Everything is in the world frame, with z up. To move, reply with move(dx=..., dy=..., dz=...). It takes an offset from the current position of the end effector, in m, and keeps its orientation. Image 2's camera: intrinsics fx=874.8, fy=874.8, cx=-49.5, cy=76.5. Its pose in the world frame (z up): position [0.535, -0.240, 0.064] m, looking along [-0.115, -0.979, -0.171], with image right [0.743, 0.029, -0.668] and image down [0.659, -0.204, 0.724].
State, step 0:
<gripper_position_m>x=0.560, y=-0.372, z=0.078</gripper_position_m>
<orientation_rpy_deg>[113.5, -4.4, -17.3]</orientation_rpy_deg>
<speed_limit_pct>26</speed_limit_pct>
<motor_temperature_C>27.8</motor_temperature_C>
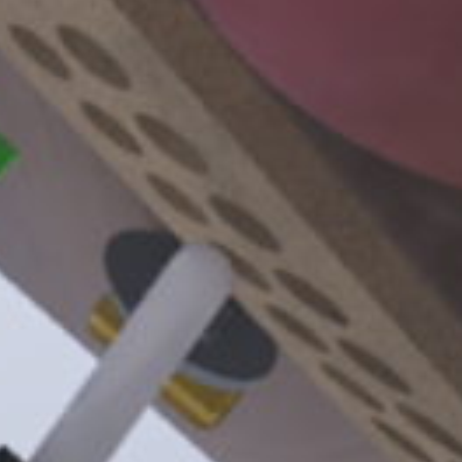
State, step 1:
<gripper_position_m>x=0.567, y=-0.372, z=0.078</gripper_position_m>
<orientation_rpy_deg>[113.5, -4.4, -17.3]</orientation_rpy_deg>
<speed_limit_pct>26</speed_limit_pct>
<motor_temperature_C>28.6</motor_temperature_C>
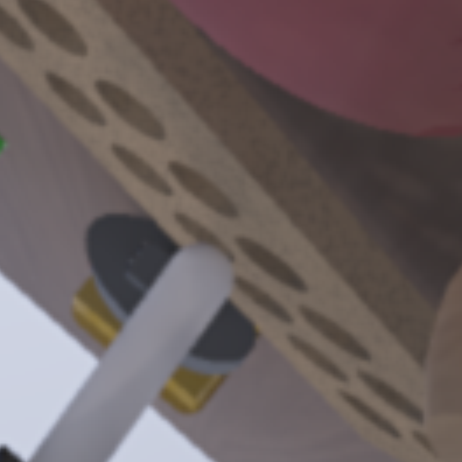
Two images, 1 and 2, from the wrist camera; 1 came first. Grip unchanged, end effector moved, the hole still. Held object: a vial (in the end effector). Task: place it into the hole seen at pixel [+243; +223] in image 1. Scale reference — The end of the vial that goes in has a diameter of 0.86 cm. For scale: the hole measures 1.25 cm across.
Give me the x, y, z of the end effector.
x=0.567, y=-0.372, z=0.078
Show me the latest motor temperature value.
28.6 C
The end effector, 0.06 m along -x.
move(dx=-0.060, dy=0.000, dz=0.000)
